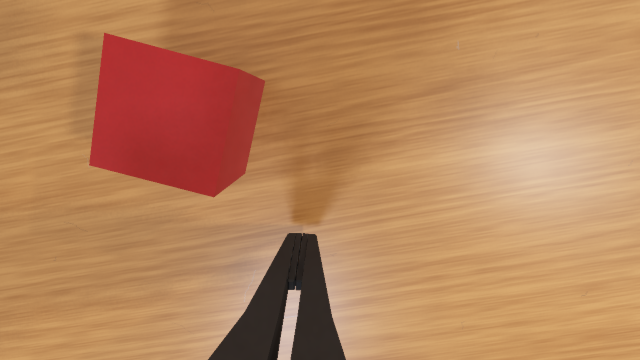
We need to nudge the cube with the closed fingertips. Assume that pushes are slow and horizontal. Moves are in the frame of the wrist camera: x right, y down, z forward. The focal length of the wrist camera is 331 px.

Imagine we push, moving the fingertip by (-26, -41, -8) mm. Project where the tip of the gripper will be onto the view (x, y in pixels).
(235, 136)

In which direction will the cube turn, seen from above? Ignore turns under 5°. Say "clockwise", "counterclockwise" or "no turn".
no turn
